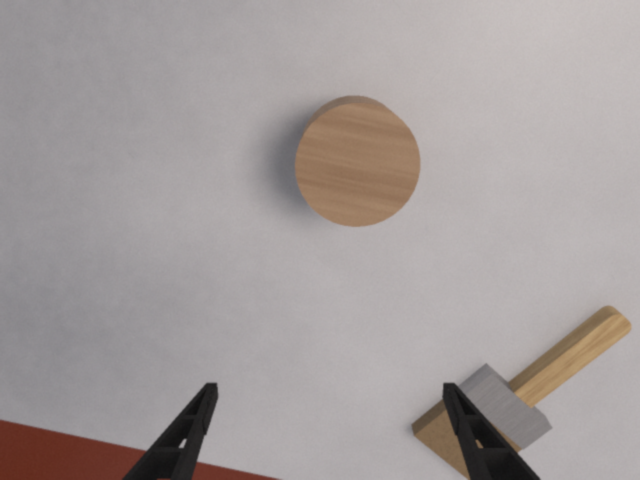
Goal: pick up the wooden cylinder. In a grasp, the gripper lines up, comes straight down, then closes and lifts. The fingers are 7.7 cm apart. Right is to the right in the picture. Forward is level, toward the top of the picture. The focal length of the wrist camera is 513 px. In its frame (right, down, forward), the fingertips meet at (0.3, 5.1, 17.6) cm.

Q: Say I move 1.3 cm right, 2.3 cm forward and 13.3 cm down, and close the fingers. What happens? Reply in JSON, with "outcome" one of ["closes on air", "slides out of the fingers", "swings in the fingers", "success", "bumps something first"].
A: {"outcome": "slides out of the fingers"}

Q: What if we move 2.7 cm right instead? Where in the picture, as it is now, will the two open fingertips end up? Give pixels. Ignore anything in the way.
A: (296, 391) and (522, 391)

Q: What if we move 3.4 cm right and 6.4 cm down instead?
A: (320, 305) and (488, 304)

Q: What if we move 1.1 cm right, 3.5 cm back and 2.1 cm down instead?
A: (261, 430) and (451, 430)

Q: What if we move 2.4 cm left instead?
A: (148, 389) and (372, 389)

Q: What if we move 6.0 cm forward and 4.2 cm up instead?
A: (163, 282) and (503, 280)

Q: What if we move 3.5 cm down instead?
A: (235, 337) and (424, 336)

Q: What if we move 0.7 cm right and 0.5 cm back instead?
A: (238, 401) and (460, 401)

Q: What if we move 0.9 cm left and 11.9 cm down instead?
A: (244, 260) and (381, 259)
